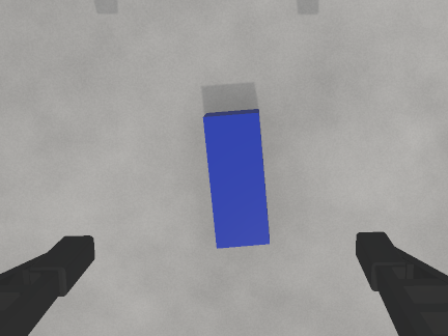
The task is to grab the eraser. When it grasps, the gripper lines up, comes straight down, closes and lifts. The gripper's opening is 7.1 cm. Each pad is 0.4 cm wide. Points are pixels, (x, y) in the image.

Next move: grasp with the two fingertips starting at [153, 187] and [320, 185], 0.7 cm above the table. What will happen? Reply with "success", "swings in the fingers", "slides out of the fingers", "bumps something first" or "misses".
success
